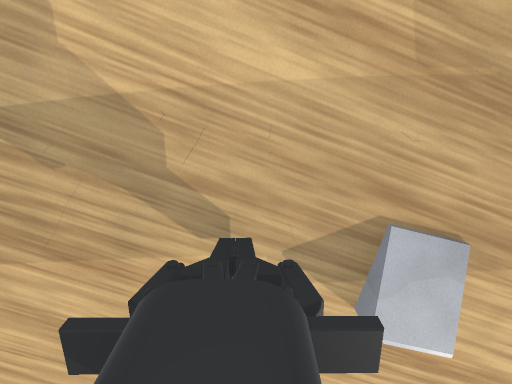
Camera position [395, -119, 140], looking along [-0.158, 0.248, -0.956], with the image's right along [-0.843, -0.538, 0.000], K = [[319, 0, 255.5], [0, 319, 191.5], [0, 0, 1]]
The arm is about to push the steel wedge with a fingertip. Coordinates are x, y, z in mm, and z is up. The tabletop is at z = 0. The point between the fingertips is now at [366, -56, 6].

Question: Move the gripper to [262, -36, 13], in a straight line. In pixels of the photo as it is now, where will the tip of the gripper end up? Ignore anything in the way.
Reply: [388, 383]

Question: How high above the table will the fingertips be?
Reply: 13 mm

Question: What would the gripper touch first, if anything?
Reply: Nothing
